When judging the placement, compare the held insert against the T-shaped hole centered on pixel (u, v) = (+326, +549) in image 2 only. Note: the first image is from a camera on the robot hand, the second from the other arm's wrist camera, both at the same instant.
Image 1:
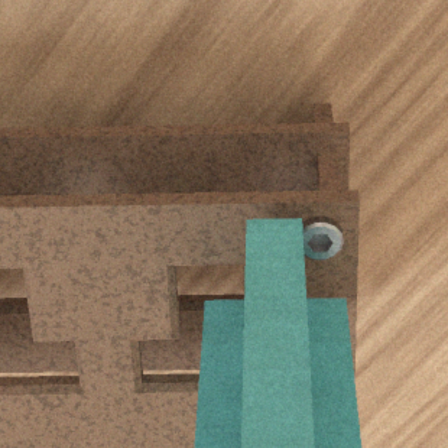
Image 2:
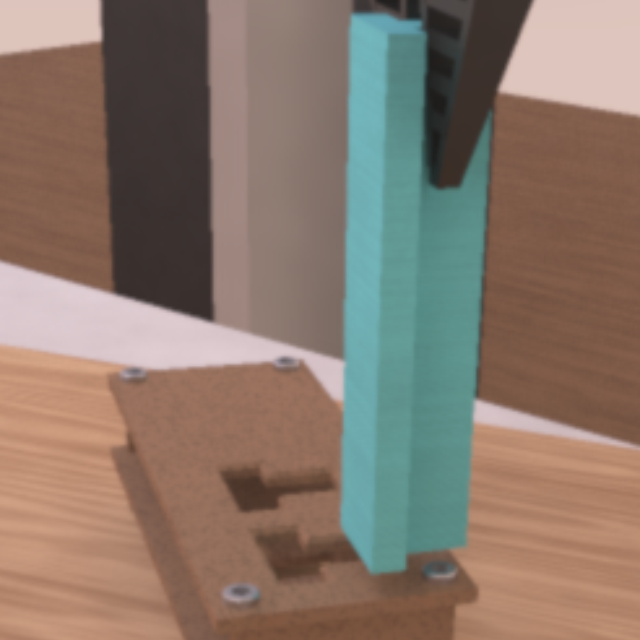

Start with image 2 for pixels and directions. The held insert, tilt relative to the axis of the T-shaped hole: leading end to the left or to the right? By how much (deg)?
0 degrees
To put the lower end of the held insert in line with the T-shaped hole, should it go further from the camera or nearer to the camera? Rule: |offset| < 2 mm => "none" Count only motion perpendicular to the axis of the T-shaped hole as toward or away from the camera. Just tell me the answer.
Further
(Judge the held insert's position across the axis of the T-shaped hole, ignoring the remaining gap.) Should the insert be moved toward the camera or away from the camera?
away from the camera
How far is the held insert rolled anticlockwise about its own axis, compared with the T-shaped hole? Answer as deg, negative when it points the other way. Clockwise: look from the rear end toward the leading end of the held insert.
0
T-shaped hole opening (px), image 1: (211, 330)
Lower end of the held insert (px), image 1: (275, 277)
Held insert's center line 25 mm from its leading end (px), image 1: (277, 412)
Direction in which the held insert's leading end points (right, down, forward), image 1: [-0.01, -0.45, 0.89]
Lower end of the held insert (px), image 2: (408, 543)
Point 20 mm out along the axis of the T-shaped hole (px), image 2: (327, 450)
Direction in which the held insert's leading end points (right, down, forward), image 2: [-0.04, 0.90, 0.43]
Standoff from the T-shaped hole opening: 0.0043 m
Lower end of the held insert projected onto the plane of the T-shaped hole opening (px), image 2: (407, 564)
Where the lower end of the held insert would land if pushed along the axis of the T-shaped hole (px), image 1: (274, 258)
